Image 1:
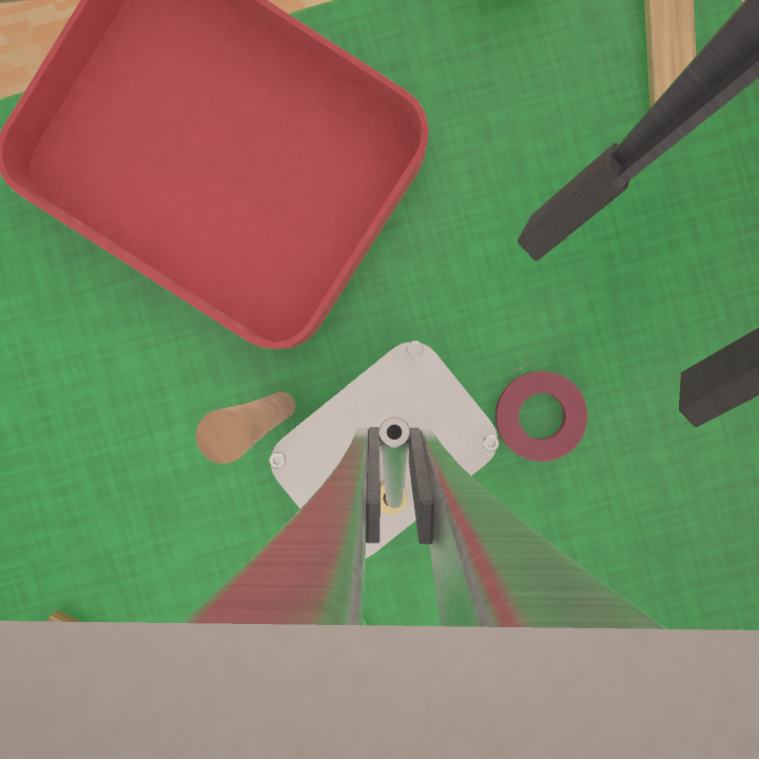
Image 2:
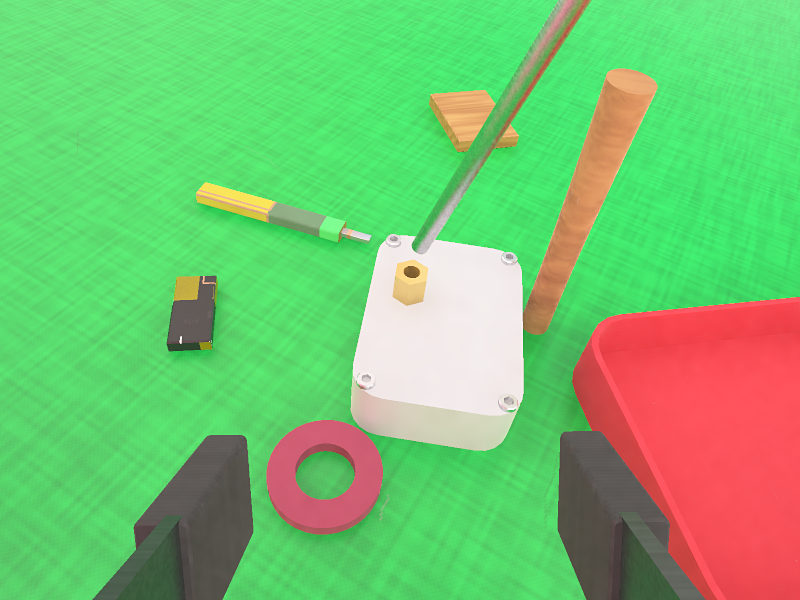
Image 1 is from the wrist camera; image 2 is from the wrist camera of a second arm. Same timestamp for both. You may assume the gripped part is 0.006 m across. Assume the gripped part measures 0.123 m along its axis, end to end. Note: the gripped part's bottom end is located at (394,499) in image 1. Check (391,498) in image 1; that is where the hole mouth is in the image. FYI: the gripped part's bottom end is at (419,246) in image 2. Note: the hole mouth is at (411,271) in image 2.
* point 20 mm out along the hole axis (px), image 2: (418,231)
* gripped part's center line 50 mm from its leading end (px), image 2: (480,150)
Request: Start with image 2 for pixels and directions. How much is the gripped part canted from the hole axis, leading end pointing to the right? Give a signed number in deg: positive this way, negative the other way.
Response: -14
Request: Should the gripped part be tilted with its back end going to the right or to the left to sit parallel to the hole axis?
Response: left
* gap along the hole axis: 0.0153 m
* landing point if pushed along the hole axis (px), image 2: (414,277)
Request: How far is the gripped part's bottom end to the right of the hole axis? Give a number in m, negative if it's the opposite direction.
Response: 0.0014
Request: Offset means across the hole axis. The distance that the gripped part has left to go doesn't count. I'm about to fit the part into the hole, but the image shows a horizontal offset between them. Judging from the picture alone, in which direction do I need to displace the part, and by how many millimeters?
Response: Left, 1.4 mm.
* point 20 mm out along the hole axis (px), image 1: (391,510)
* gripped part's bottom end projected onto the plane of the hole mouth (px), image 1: (393,491)
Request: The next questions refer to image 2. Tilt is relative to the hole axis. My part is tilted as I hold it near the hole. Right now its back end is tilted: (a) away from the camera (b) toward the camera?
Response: b
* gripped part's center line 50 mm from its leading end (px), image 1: (394,481)
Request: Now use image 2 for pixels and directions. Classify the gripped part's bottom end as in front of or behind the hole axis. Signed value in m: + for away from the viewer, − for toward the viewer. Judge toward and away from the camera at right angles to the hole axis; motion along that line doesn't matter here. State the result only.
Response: -0.0025
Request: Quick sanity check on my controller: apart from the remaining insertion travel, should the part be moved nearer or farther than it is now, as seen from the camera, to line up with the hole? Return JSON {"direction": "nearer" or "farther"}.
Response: {"direction": "farther"}
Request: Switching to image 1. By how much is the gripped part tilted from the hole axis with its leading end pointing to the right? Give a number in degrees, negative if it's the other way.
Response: 1
